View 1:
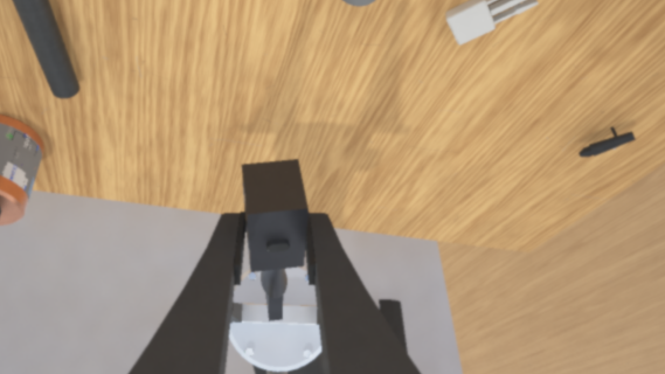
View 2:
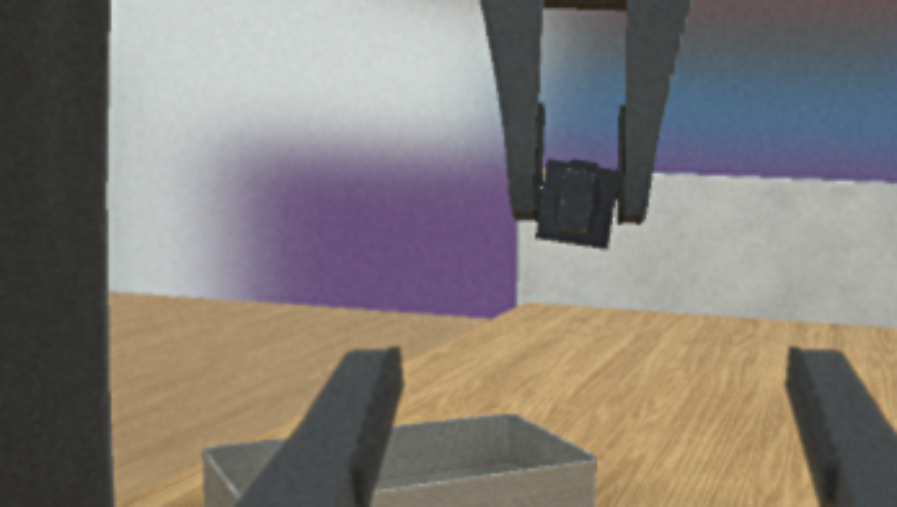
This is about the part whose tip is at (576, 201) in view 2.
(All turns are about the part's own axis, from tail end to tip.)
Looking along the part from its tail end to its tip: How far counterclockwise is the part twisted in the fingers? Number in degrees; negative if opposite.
+7

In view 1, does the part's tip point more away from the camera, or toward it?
Away

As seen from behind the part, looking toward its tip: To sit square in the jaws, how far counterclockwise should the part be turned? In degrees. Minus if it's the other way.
-7

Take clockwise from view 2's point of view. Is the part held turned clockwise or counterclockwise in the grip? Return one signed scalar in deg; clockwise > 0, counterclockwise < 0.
+7

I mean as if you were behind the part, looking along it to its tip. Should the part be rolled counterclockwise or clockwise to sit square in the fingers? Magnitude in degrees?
7° clockwise
